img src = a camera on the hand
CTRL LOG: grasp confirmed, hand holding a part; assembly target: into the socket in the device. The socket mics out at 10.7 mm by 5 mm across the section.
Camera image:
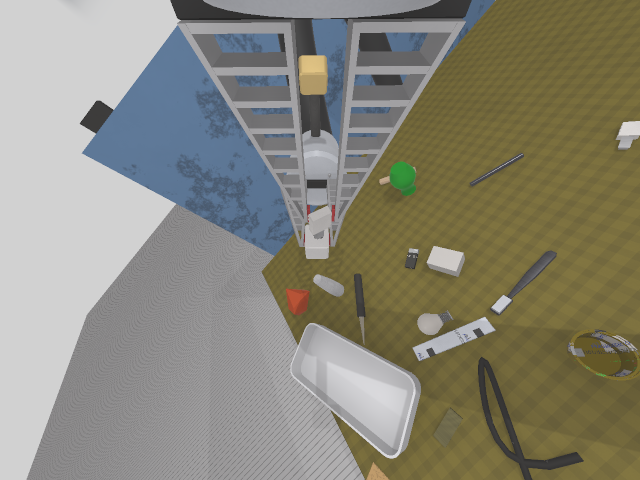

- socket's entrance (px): (318, 235)
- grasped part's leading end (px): (319, 236)
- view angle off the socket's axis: 31°
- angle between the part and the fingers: 11°
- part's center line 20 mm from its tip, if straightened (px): (319, 223)
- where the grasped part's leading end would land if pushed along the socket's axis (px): (319, 240)
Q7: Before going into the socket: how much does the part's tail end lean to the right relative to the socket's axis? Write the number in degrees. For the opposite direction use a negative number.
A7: +1
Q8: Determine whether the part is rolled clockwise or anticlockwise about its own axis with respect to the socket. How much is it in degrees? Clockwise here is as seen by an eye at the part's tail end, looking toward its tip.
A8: Can't tell exactly from this view: probably between 10° anticlockwise and 38° anticlockwise. A closer look or another angle would help.
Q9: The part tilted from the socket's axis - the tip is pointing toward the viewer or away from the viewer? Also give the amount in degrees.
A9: 6° away
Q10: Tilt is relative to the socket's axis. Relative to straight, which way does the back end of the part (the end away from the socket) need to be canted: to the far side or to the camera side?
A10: Far side
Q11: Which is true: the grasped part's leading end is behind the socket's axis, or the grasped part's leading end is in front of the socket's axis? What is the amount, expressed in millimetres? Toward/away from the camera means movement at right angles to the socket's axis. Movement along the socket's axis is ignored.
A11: 4.5 mm in front
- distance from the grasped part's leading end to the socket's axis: 4.6 mm
